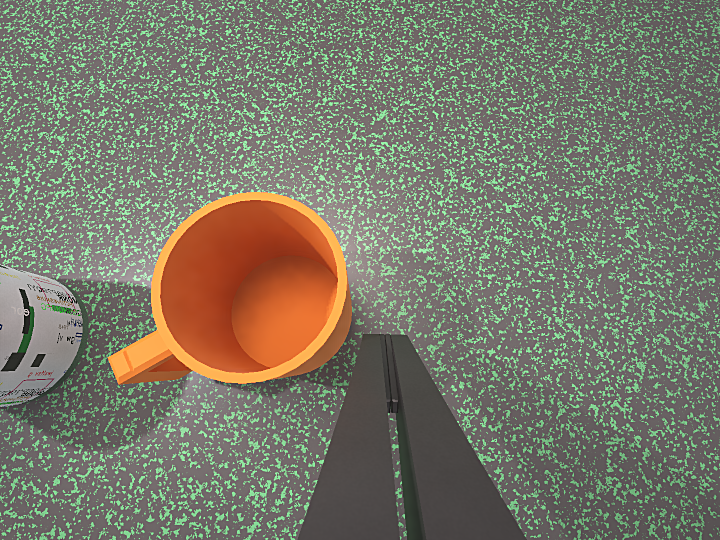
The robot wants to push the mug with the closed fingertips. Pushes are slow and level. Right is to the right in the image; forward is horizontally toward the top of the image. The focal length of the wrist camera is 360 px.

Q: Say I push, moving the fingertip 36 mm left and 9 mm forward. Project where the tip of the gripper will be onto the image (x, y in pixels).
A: (301, 317)

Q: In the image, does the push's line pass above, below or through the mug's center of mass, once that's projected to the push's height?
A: Through it

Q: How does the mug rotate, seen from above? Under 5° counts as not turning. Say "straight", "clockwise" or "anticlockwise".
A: straight

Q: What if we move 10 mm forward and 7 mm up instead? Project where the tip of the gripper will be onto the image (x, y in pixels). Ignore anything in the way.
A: (385, 313)

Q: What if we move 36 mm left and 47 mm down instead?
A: (313, 344)
